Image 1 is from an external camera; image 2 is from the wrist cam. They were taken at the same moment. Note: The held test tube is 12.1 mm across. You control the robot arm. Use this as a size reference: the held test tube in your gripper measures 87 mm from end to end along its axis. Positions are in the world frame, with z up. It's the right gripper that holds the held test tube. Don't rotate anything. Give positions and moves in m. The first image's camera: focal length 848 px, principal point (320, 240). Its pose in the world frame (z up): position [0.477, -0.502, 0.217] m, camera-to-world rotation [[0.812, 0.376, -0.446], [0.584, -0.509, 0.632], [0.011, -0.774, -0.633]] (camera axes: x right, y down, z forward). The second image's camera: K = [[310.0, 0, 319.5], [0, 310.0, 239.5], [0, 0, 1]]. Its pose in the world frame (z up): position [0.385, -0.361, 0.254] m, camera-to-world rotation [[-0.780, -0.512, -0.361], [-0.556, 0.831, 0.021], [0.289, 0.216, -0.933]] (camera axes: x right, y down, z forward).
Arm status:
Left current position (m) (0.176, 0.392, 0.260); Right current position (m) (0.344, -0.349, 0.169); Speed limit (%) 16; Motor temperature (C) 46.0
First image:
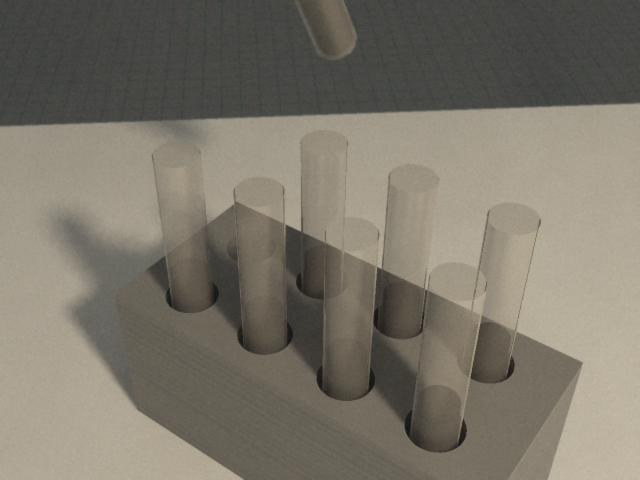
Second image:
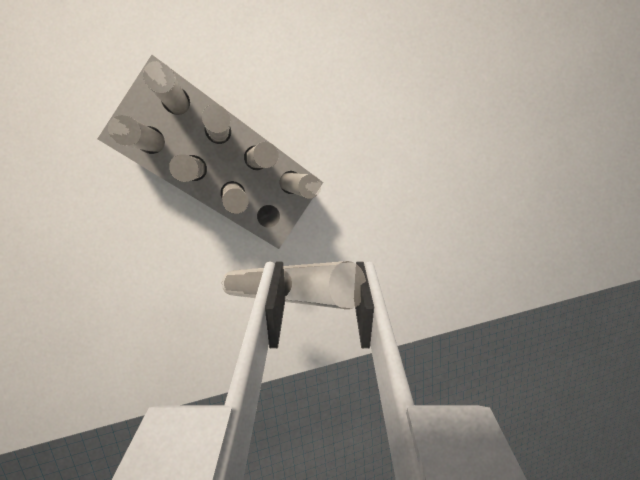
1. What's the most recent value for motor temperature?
46.0 C
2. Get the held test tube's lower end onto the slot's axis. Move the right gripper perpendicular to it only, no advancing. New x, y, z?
(0.337, -0.382, 0.169)
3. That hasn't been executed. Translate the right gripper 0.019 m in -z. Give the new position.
(0.344, -0.349, 0.150)
